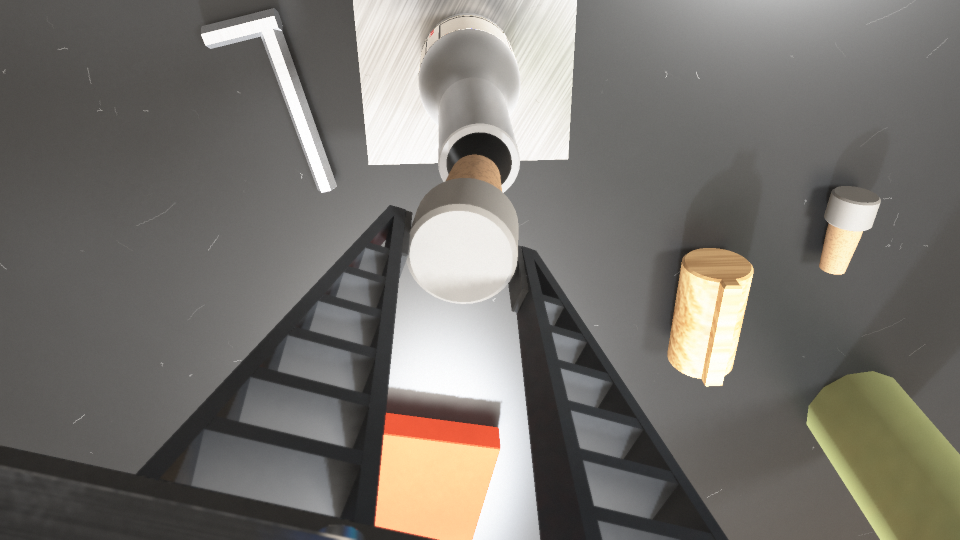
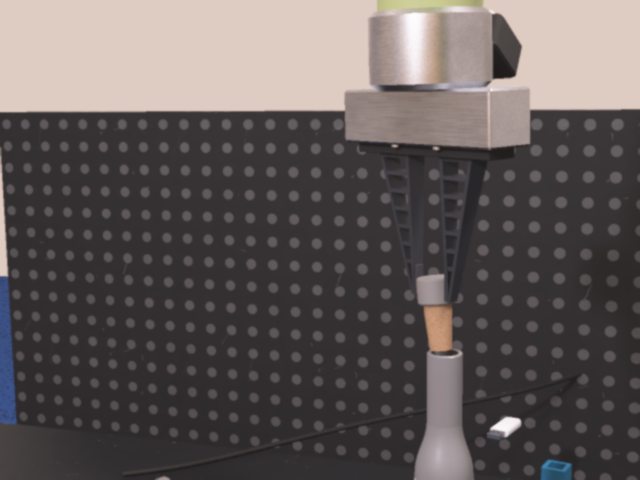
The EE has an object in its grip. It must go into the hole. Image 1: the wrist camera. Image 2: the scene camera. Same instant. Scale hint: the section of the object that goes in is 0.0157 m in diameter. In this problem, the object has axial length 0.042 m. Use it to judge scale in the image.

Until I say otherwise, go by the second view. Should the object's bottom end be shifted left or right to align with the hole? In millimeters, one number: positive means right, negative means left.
2.3
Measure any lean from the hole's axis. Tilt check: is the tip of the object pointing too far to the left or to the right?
right
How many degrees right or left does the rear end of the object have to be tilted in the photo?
5° right.
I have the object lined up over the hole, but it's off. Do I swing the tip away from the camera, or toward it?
Away from the camera.
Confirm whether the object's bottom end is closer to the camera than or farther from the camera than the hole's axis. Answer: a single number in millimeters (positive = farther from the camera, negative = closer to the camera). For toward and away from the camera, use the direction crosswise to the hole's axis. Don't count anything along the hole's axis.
-2.1
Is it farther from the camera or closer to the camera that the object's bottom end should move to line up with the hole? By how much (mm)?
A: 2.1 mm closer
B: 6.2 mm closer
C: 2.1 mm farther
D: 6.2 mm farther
C
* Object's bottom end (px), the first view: [475, 178]
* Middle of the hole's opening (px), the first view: [479, 163]
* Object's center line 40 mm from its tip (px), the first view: [461, 253]
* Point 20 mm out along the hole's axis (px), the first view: [483, 197]
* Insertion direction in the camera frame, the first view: [-0.04, -0.50, 0.86]
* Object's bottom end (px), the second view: [441, 349]
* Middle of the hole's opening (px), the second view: [444, 352]
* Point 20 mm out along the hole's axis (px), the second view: [445, 318]
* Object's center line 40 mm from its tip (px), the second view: [435, 280]
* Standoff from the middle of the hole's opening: 2.5 mm
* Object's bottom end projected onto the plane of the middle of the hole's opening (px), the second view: [440, 353]
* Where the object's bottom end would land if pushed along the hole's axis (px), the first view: [474, 174]
